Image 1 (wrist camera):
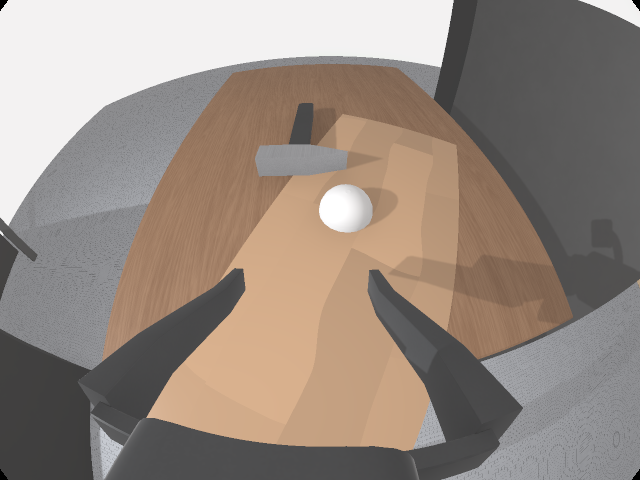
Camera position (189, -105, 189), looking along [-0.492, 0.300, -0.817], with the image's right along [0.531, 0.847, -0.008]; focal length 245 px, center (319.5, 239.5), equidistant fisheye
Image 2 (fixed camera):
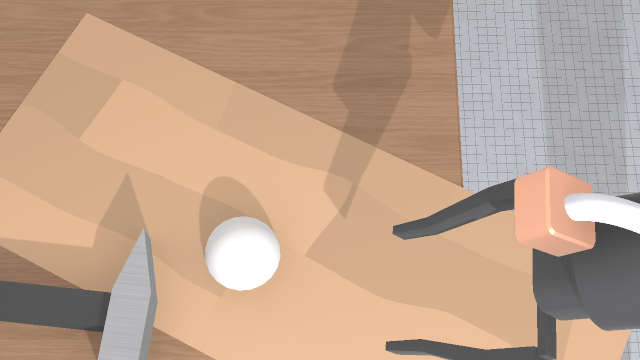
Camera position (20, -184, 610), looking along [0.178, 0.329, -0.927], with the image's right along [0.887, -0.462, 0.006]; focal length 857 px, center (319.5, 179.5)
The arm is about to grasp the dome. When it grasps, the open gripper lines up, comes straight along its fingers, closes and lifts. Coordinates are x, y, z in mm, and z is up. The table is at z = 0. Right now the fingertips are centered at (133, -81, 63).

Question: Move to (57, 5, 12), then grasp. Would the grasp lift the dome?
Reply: Yes

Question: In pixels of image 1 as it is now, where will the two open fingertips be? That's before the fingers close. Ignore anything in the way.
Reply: (308, 202) and (379, 203)

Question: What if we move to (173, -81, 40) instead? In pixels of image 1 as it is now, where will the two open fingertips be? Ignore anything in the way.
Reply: (282, 347) and (400, 345)

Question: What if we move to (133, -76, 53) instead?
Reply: (255, 283) and (371, 284)

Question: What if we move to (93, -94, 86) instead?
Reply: (193, 220) and (311, 218)

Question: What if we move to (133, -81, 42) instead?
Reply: (253, 293) and (363, 294)

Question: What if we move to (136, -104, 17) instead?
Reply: (235, 323) and (333, 327)

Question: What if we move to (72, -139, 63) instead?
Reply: (149, 248) and (235, 250)

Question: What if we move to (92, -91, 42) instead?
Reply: (220, 255) and (317, 257)
